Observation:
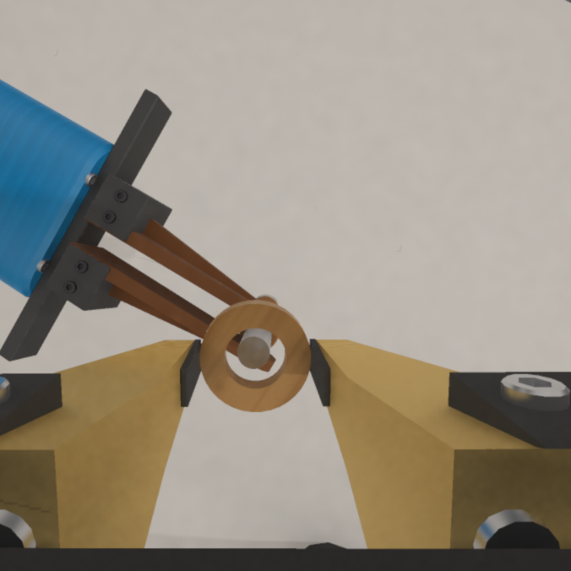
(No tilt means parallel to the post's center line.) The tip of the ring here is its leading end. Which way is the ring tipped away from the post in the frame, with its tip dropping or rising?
rising
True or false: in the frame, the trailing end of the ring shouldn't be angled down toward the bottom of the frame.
True
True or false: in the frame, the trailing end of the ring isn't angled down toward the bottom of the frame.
False
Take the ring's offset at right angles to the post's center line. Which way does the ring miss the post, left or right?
right
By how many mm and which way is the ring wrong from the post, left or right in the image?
1 mm right
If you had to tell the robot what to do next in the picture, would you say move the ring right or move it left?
I'd say move it left.
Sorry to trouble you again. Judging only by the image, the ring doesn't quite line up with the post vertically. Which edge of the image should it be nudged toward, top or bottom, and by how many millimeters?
Bottom, 2 mm
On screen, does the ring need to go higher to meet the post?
No
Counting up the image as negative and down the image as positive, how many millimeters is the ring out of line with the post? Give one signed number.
-2 mm
